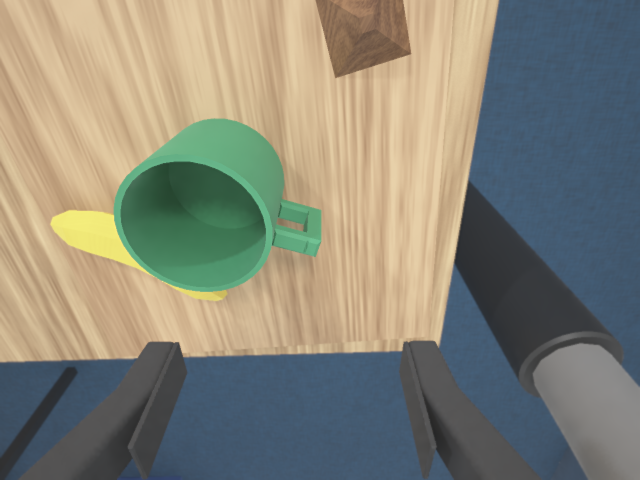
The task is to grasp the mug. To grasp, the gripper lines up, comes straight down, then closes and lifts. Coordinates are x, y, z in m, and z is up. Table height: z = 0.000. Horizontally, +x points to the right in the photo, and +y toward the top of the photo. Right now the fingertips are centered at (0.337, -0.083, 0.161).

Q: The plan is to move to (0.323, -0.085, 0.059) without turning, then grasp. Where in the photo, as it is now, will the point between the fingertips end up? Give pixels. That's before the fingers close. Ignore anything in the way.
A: (279, 220)

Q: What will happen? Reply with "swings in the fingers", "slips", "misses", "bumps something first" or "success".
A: success

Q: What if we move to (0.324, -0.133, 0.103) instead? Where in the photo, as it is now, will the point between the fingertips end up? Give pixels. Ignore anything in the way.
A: (279, 337)

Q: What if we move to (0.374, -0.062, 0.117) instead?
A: (387, 236)

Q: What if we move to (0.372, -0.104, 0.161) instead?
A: (391, 396)

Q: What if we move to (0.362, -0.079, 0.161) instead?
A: (367, 348)
